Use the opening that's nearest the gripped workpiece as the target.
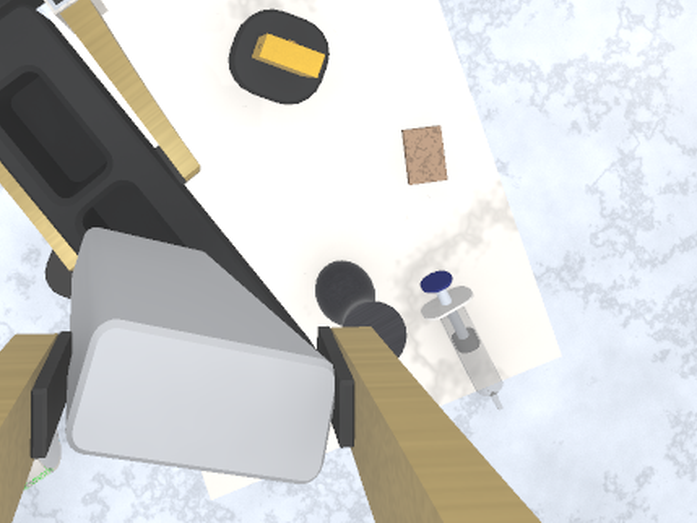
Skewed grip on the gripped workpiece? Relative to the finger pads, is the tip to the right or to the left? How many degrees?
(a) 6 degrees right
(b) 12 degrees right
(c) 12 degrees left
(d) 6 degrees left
c
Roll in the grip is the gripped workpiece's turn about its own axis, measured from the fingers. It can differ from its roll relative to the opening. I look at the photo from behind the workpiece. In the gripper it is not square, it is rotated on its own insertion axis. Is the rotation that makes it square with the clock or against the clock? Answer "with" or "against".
against
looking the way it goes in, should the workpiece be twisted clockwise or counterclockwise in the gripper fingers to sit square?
counterclockwise
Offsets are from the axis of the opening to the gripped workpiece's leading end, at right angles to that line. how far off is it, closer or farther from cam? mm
farther, 2.5 mm
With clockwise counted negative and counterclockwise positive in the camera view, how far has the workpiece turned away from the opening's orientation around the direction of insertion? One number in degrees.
+35°
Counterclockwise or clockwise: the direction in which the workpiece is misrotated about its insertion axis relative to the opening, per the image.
counterclockwise
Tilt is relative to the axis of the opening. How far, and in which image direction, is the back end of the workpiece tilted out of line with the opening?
7° to the right
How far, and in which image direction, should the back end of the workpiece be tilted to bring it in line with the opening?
7° to the left
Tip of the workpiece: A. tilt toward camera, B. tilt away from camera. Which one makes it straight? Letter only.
A
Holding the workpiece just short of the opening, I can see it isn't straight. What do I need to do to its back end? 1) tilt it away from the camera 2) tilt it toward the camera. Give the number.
1
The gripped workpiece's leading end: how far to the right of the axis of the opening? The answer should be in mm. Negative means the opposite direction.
0.6
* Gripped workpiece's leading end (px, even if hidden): (142, 268)
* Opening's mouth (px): (141, 250)
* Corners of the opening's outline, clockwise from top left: (76, 220), (124, 180), (204, 278), (157, 320)
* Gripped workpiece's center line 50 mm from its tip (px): (170, 322)
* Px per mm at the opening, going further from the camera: 3.3
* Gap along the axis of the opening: 9.4 mm
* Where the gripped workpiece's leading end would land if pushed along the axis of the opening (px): (142, 258)
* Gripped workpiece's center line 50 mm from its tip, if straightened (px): (141, 349)
